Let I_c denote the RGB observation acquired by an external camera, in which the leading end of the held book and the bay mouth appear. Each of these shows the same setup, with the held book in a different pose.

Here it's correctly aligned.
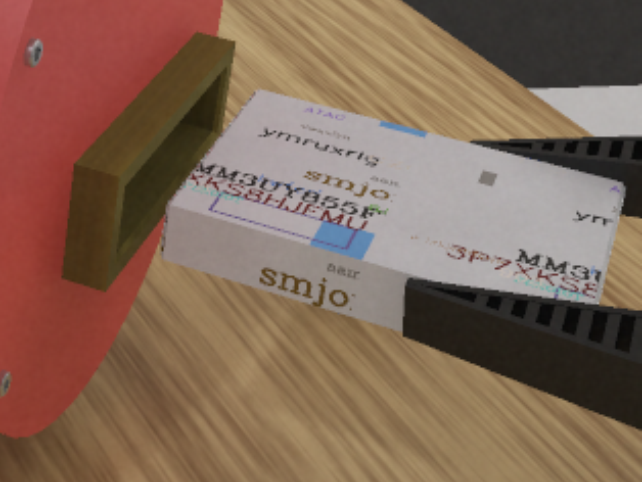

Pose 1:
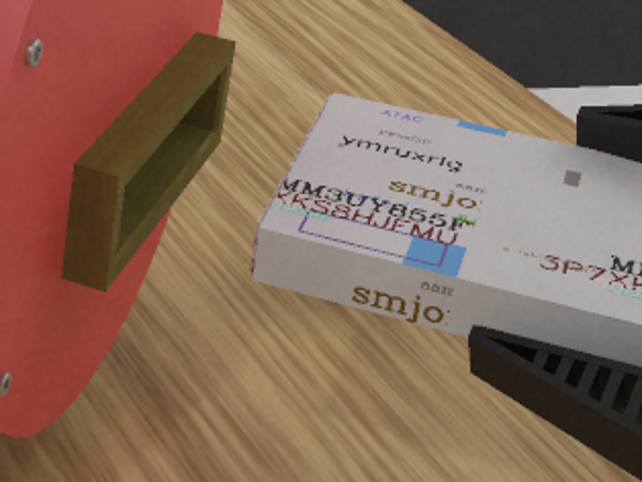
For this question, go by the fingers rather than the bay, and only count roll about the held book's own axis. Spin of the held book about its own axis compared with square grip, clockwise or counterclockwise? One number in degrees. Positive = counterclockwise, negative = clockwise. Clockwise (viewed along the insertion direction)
-16

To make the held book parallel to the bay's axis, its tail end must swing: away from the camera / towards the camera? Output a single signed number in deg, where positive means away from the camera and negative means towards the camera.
0
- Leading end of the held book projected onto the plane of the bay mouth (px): (184, 150)
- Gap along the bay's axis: 0.0292 m

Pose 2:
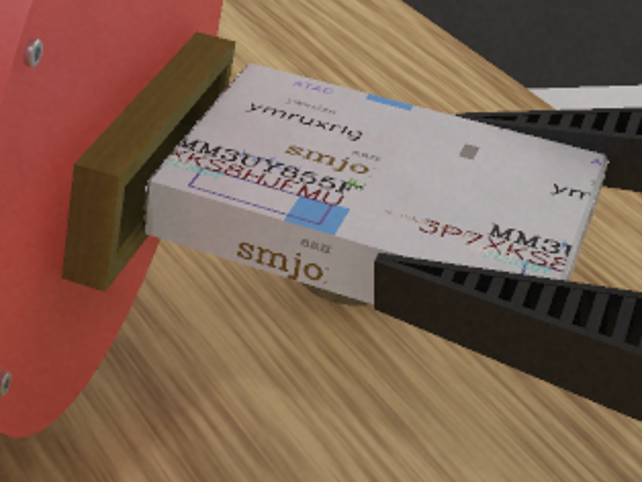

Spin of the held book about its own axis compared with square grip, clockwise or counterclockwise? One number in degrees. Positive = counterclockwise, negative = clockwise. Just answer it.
0

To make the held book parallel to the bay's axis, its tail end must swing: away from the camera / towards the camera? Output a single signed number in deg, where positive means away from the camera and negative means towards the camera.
2
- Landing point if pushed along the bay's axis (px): (187, 139)
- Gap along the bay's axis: 0.0025 m

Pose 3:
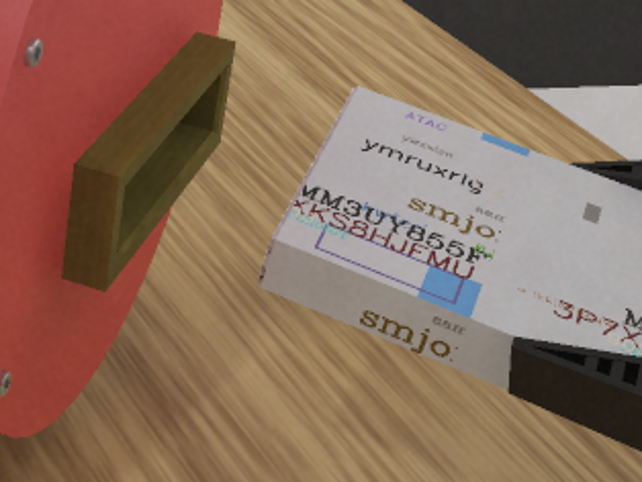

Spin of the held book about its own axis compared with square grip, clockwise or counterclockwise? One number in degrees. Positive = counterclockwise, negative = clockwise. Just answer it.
2

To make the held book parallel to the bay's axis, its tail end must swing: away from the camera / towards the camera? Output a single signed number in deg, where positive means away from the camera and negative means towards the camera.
-4
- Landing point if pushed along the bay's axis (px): (177, 143)
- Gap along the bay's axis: 0.0346 m

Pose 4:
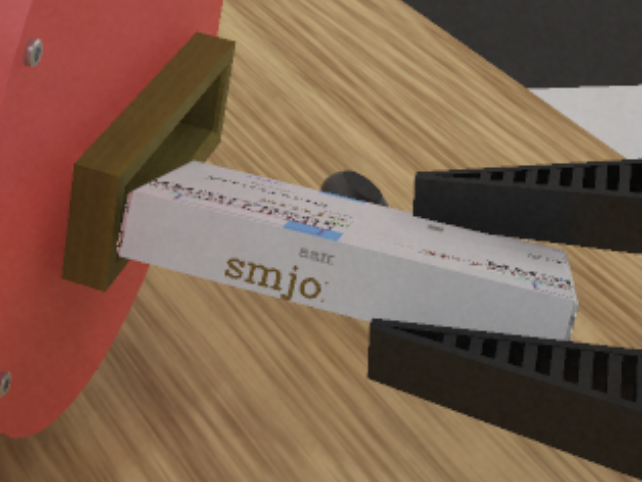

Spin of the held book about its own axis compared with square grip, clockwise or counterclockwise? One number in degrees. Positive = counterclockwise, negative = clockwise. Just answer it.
-21

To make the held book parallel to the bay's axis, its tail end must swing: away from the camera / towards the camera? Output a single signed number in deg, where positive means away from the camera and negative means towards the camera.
-4
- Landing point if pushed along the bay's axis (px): (143, 199)
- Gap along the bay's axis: 0.0032 m

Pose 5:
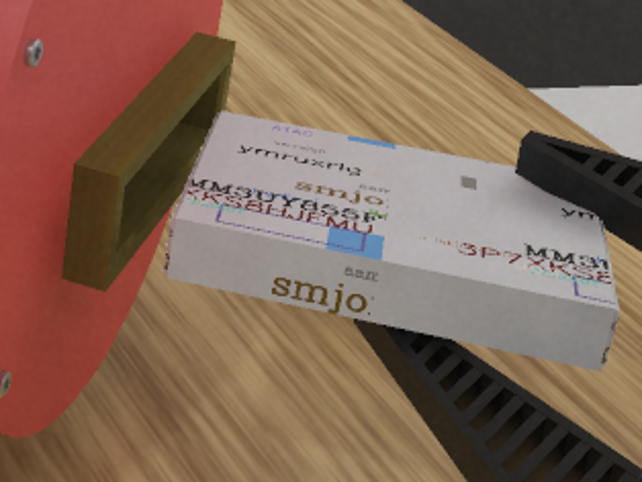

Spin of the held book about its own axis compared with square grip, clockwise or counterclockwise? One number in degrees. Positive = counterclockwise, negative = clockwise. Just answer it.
-32

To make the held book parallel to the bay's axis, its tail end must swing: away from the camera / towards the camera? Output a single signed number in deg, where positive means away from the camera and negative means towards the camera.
-8
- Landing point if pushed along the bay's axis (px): (156, 177)
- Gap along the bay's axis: 0.0094 m

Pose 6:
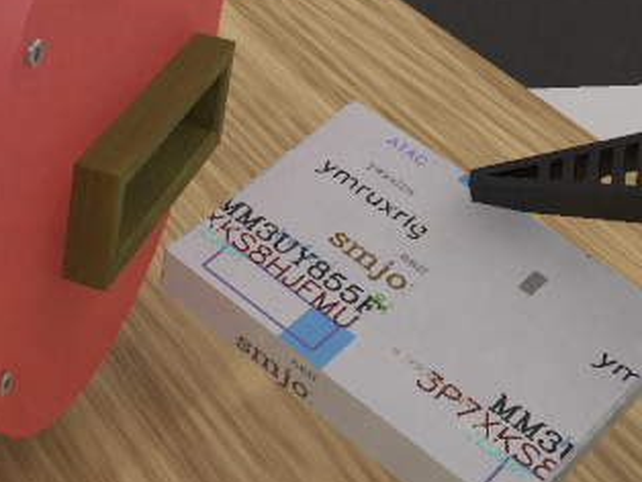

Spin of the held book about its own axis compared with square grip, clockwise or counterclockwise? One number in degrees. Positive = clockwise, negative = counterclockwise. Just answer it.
20

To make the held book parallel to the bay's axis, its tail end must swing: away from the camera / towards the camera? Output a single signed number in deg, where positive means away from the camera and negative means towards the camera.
11
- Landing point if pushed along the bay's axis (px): (168, 164)
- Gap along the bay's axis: 0.0237 m

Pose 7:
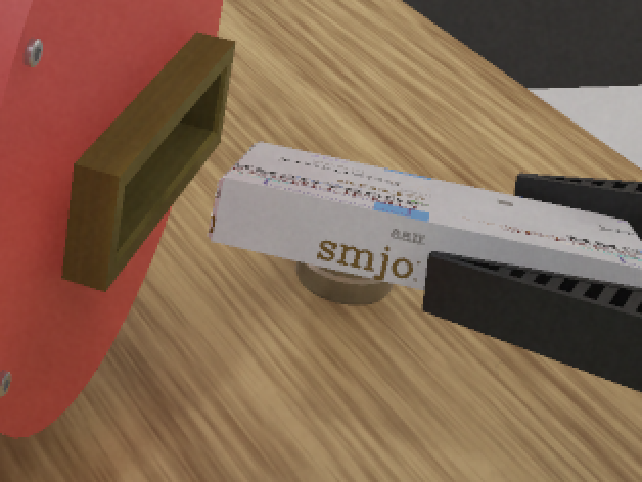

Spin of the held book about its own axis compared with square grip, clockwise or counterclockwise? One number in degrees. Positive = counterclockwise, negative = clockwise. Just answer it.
-8

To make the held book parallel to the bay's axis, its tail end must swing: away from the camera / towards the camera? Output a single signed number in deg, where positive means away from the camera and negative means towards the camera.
-6
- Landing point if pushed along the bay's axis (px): (166, 167)
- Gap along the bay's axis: 0.0179 m
